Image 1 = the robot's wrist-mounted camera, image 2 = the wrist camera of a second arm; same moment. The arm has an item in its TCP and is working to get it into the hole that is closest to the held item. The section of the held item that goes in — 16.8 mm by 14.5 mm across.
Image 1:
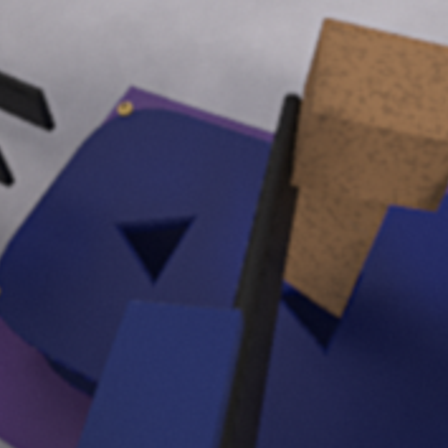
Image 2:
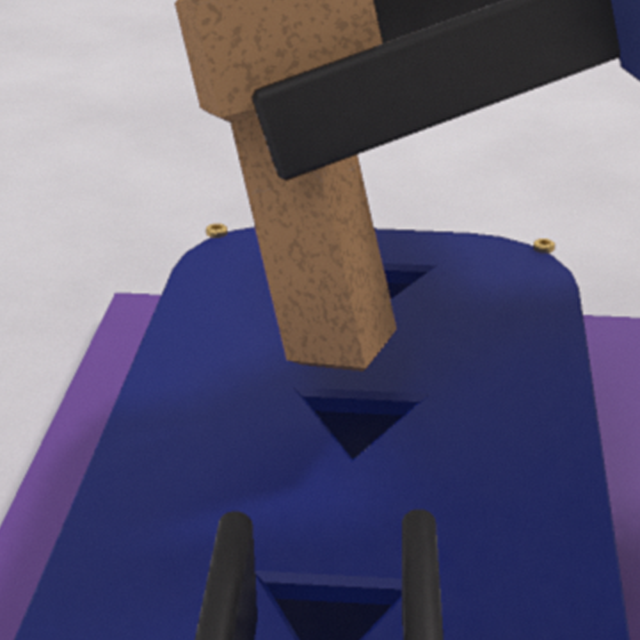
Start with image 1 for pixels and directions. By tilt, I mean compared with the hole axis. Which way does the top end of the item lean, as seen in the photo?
Right
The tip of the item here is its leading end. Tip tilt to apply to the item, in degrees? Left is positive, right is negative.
-20°
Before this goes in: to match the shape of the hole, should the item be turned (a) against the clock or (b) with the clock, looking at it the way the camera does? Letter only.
b
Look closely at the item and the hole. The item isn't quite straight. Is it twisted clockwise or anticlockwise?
anticlockwise
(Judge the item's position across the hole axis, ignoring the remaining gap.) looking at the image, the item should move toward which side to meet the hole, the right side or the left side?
the left side
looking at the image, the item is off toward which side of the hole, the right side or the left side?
the right side
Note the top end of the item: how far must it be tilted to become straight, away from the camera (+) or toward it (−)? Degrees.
-3°
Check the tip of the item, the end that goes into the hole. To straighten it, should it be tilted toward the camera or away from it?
Away from it
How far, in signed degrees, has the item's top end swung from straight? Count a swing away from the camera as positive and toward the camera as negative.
+3°
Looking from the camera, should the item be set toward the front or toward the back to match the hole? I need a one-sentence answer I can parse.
It should be set toward the front.
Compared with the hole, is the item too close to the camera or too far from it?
Too far
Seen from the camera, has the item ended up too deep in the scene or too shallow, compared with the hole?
Too deep
